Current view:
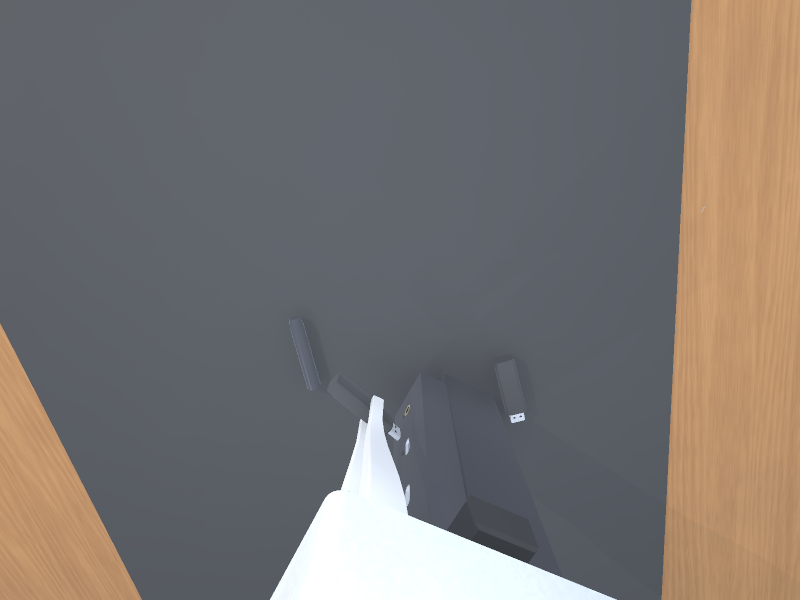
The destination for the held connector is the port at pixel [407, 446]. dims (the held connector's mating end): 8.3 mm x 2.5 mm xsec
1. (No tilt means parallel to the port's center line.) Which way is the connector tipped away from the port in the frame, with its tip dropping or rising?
dropping
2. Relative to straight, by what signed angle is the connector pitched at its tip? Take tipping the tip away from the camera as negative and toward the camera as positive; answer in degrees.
-10.0°
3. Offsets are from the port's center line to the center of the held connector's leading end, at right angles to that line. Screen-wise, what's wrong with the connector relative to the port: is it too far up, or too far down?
It's too far up on the screen.
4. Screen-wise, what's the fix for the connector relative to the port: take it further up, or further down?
Take it further down on the screen.
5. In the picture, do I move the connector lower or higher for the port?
Move it lower in the picture.
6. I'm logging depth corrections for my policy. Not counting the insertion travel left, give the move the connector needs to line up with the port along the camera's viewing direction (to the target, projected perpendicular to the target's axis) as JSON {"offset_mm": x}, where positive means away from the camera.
{"offset_mm": -10.3}
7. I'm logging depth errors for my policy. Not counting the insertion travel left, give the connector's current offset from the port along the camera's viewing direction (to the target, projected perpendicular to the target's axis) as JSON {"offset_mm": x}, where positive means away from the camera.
{"offset_mm": 10.3}
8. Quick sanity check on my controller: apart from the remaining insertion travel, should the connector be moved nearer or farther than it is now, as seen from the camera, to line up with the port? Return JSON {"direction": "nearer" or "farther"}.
{"direction": "nearer"}
